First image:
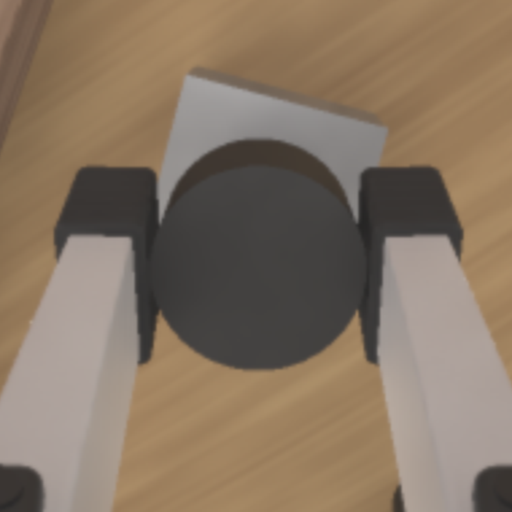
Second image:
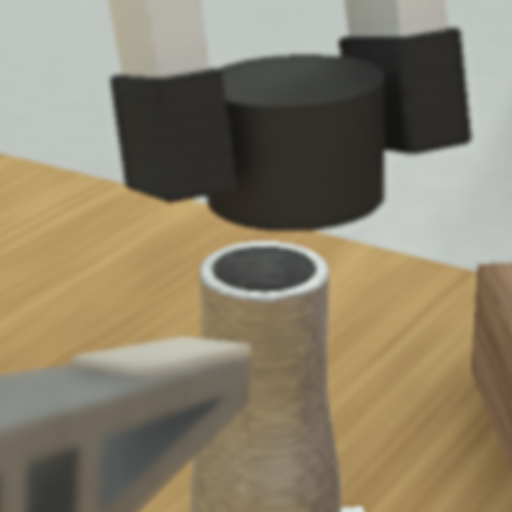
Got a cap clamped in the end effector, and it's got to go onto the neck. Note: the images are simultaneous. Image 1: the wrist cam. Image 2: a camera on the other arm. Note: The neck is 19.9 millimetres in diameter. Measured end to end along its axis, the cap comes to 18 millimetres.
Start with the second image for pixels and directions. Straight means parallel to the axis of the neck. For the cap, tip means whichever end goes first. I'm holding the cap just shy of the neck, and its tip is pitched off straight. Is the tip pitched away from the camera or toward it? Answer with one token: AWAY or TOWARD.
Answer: TOWARD

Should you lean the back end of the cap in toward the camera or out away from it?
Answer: toward

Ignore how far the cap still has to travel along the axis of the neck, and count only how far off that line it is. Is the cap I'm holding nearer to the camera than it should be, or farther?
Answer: It's nearer than it should be.

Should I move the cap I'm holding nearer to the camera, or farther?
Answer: I should move it farther.

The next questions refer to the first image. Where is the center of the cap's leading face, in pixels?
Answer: [258, 230]

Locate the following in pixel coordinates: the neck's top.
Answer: [255, 283]

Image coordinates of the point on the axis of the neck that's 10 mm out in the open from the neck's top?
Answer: [254, 303]

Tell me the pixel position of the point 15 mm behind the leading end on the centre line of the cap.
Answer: [258, 265]

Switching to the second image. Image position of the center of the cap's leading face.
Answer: [295, 198]

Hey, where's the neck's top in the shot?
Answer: [264, 268]

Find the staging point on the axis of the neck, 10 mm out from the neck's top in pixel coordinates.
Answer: [263, 208]

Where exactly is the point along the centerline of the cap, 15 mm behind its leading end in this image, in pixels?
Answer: [291, 96]

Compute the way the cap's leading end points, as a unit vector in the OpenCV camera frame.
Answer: [0.07, 0.93, 0.35]

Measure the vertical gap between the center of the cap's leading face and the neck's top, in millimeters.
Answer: 16 mm

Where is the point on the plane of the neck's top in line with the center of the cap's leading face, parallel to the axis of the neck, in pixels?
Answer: [294, 302]

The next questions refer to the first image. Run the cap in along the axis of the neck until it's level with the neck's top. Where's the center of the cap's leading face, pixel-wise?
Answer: [259, 205]
